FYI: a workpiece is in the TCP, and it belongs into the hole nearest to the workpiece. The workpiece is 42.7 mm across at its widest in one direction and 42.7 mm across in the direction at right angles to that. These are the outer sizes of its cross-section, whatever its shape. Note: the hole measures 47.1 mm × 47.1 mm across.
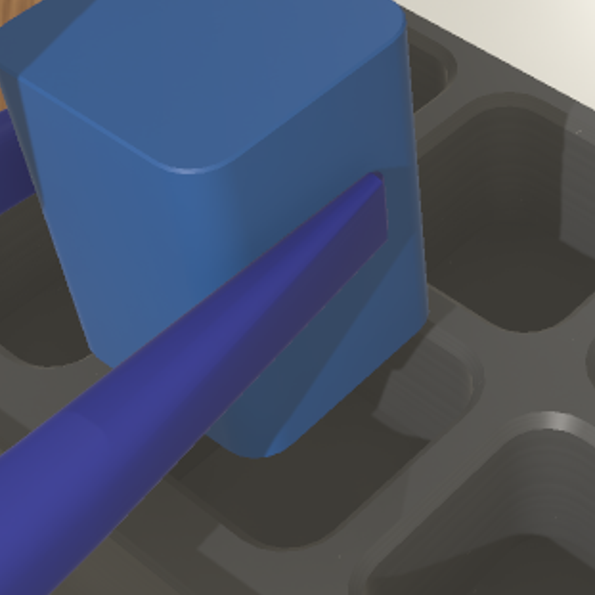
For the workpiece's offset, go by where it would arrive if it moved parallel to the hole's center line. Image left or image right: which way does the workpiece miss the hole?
Image left
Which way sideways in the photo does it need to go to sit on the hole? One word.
right
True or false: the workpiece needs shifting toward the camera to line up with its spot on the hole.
True
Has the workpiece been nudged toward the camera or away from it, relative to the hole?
Away from it
